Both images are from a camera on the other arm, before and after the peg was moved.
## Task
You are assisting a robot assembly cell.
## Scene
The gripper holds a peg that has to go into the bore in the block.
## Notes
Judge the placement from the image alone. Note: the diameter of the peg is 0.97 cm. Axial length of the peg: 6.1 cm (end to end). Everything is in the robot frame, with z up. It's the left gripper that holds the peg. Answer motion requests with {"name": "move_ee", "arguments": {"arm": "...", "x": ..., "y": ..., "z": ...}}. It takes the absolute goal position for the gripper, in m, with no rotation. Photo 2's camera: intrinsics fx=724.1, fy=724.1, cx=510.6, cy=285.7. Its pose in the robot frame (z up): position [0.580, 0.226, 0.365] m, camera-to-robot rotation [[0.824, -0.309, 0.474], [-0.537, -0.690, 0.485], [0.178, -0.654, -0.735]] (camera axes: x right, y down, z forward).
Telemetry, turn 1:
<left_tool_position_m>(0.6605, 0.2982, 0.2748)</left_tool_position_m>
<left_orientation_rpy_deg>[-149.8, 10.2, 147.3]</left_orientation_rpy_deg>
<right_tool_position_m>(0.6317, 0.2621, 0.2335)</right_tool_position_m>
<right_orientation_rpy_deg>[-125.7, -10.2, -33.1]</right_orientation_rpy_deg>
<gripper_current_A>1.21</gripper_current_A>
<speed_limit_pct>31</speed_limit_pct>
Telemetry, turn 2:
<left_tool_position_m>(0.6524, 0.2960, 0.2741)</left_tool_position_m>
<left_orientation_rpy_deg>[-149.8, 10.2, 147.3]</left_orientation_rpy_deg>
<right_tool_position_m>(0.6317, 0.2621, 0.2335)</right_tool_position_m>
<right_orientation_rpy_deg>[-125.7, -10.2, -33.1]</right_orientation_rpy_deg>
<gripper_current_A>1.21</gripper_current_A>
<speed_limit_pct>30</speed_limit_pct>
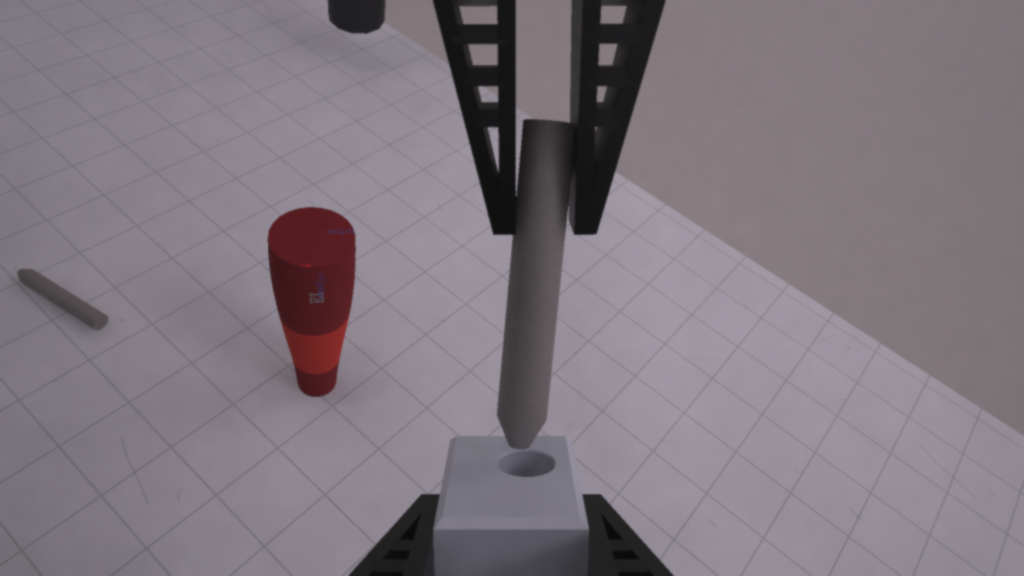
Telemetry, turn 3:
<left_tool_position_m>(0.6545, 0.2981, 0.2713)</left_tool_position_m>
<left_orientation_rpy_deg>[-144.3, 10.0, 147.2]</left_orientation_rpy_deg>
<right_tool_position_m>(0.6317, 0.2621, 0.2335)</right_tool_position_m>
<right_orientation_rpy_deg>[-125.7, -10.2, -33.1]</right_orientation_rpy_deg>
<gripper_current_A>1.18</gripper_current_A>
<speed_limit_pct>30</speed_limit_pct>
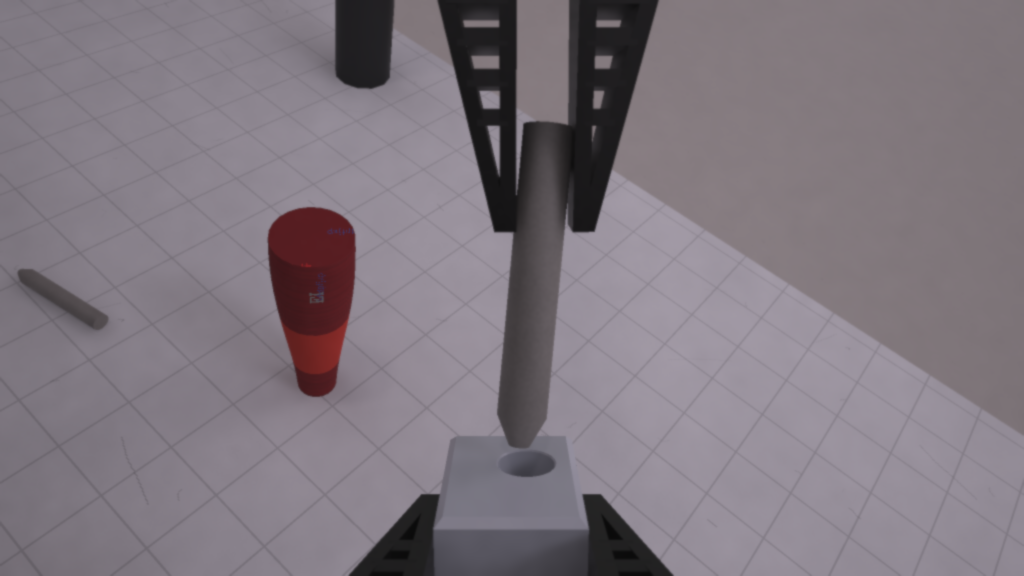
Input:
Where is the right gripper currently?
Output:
(0.6317, 0.2621, 0.2335)
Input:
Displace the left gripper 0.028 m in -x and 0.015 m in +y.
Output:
{"name": "move_ee", "arguments": {"arm": "left", "x": 0.6265, "y": 0.3131, "z": 0.2713}}
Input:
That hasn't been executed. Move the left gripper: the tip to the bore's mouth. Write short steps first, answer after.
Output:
Now at (0.6545, 0.2981, 0.2713)
Move by (0.0007, -0.0026, -0.0033)
x: 0.6545 + 0.0007 = 0.6552
y: 0.2981 - 0.0026 = 0.2955
z: 0.2713 - 0.0033 = 0.2680
So: {"name": "move_ee", "arguments": {"arm": "left", "x": 0.6552, "y": 0.2955, "z": 0.2680}}
